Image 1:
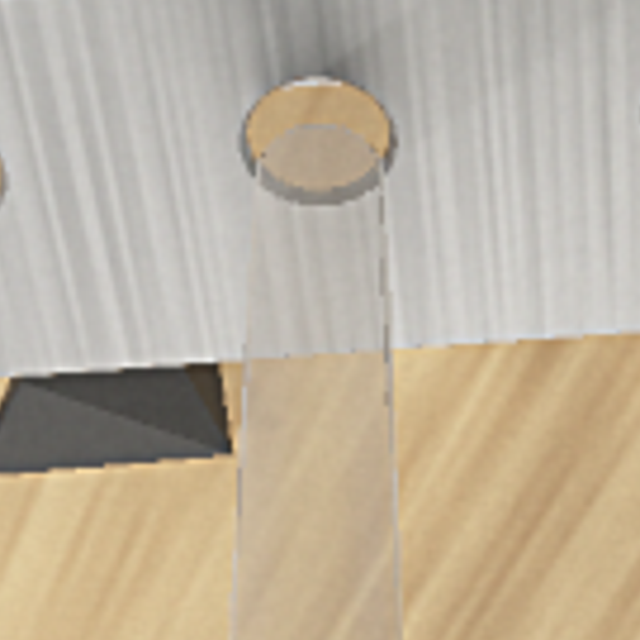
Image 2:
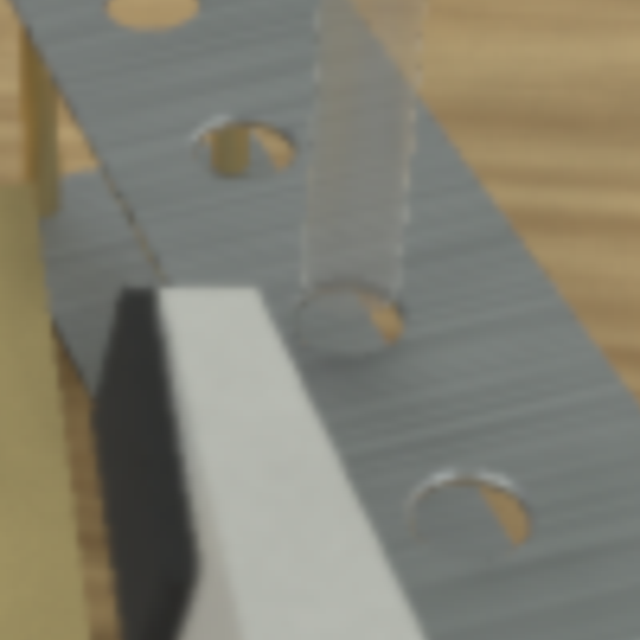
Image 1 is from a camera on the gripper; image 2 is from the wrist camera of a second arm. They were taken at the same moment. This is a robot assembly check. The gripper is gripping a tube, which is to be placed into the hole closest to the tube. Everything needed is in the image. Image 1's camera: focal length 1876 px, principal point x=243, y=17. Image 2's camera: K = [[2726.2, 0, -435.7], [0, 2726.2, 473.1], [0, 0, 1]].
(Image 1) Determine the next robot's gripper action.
It's lined up and straight, so push it straight in.
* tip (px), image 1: x=320, y=171
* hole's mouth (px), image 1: x=318, y=143
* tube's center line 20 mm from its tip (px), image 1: x=318, y=349
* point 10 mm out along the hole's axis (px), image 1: x=317, y=223
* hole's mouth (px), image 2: x=348, y=315
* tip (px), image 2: x=349, y=289
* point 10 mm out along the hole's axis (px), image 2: x=354, y=244
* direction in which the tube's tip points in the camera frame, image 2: [0.14, 0.71, 0.69]
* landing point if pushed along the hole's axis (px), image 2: x=347, y=314
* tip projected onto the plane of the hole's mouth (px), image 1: x=320, y=142
